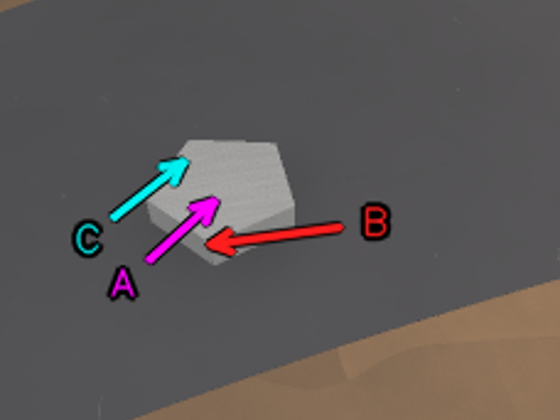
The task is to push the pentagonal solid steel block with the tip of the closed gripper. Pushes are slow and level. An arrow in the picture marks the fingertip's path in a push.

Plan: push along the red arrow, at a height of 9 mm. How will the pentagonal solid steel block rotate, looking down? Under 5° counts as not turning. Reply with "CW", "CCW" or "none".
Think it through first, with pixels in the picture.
The push goes from (339, 227) to (210, 244).
In the picture, it goes mostly left.
The center of mass is at (224, 195).
The push's line passes below the center of mass.
Pushing left, below the center of mass, turns it clockwise.
Answer: CW
